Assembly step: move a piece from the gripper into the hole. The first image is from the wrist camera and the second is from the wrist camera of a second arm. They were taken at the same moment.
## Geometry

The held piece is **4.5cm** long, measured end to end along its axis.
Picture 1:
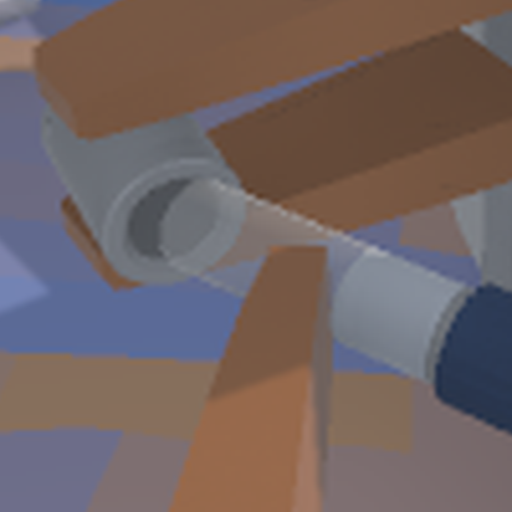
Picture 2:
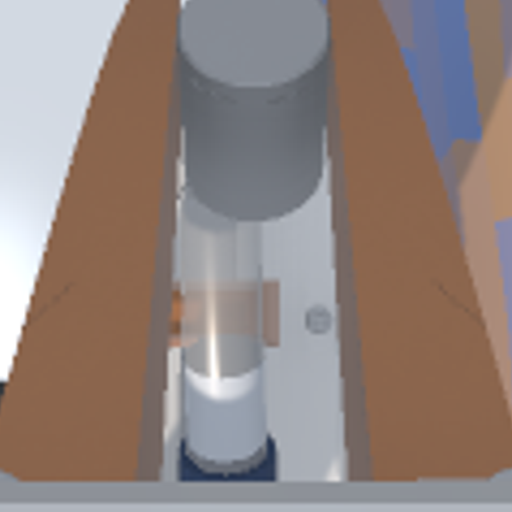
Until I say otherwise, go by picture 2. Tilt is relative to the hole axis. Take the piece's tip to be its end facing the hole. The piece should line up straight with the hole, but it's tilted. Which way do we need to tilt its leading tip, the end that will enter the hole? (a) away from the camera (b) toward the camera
b
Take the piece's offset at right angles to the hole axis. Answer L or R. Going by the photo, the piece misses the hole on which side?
L
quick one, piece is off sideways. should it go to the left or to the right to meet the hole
to the right
